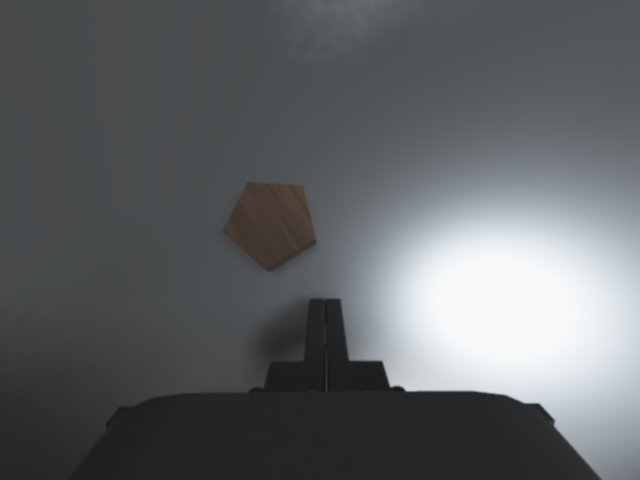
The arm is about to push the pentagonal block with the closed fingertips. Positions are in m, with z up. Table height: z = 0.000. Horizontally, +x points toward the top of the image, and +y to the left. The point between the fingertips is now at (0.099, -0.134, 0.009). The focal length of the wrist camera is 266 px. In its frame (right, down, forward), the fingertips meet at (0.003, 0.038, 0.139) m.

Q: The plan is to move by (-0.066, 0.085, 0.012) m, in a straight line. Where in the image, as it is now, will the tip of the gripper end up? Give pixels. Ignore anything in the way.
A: (130, 469)

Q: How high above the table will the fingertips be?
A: 0.022 m

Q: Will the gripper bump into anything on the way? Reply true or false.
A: false
